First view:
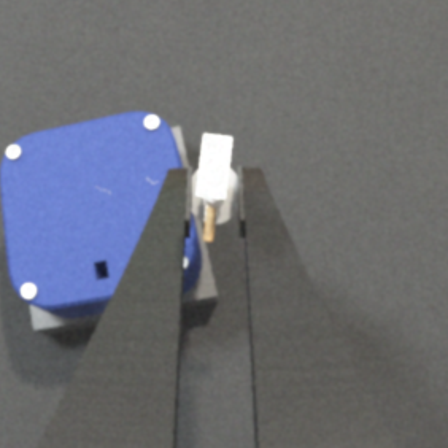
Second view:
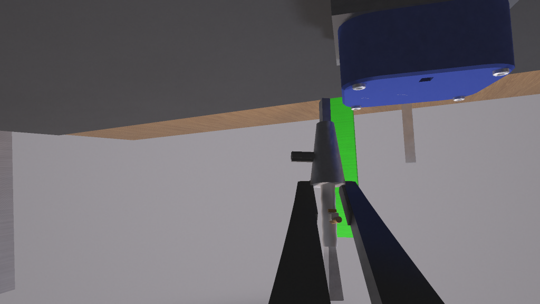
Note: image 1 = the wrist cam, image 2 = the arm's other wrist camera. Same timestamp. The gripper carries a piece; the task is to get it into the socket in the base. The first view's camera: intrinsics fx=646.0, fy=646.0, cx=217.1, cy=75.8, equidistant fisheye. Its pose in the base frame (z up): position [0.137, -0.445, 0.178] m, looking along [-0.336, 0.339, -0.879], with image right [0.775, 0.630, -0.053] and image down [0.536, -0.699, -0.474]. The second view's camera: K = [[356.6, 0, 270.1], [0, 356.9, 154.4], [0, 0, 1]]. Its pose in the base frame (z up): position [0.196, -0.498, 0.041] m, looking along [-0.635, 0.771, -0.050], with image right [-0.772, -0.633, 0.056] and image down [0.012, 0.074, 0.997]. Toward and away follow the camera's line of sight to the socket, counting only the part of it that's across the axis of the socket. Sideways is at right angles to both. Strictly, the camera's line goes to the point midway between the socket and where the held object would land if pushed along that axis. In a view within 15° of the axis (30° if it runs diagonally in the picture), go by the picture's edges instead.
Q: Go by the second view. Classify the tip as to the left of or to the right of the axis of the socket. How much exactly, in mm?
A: Left, 33.0 mm
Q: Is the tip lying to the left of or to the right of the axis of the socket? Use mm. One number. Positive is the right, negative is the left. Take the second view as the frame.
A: -33.0
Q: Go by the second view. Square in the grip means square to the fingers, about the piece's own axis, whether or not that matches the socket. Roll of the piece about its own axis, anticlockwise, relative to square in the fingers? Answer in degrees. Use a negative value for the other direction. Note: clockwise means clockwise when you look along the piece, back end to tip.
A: -7
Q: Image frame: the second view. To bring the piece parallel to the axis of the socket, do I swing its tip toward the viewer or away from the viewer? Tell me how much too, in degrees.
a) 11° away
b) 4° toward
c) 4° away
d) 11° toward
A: d
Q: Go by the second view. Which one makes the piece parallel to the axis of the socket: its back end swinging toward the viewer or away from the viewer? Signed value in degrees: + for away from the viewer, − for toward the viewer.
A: 11
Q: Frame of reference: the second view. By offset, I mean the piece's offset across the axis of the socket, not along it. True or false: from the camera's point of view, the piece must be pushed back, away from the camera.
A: False
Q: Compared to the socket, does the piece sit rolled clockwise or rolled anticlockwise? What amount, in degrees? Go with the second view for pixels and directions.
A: Clockwise, 19°
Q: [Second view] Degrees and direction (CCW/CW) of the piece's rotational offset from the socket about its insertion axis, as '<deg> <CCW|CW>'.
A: 19 CW
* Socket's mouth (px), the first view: (101, 270)
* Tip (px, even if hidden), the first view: (214, 208)
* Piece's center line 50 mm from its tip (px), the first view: (214, 180)
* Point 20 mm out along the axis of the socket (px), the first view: (82, 253)
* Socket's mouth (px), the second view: (426, 79)
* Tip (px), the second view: (324, 100)
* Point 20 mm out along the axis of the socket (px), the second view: (431, 143)
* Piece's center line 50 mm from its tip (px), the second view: (329, 244)
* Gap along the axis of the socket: 1.6 mm
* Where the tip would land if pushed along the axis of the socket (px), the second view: (324, 96)
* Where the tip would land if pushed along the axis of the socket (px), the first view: (215, 209)
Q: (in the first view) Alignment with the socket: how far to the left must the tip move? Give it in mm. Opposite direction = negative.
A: 33.7
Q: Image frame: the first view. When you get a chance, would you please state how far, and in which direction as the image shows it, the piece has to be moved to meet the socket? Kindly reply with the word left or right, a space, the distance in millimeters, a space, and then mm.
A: left 33.7 mm
